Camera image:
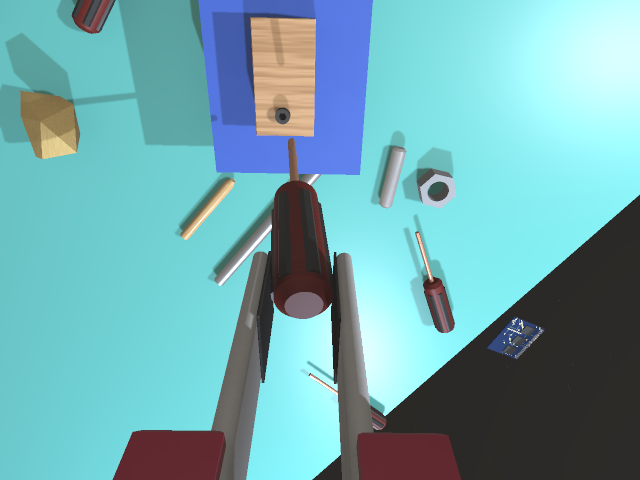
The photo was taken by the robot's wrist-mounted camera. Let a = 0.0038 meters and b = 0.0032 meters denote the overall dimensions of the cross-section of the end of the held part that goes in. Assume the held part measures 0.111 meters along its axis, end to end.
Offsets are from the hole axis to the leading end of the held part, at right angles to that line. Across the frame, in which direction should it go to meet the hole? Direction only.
left

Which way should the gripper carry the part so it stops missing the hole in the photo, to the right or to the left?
It should carry it to the left.

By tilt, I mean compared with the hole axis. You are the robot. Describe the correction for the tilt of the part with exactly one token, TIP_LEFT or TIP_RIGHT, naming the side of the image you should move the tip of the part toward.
TIP_RIGHT

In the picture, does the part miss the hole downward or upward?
It misses downward in the picture.

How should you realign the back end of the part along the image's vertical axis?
Tilt it up
